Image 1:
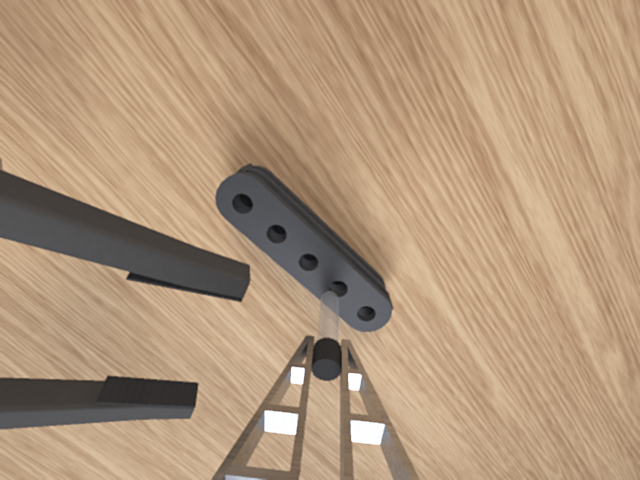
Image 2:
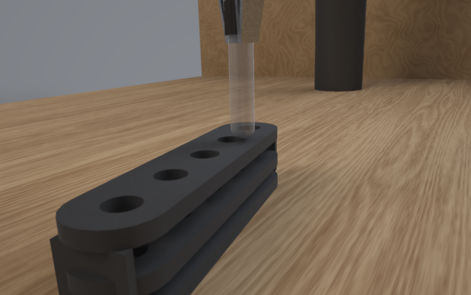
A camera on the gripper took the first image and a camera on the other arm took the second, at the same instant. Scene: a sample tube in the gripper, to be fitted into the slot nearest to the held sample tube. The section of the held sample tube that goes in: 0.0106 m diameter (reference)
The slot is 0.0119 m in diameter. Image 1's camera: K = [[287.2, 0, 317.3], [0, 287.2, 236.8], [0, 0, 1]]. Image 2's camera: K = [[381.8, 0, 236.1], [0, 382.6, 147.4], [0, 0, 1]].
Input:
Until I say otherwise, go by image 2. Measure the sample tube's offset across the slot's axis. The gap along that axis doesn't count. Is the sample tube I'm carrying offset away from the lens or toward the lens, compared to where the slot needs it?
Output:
It's offset toward the lens.

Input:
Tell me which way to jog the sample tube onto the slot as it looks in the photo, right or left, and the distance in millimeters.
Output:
Left, 5.9 millimeters

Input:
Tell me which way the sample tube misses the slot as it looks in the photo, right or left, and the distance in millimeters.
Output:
Right, 5.9 millimeters
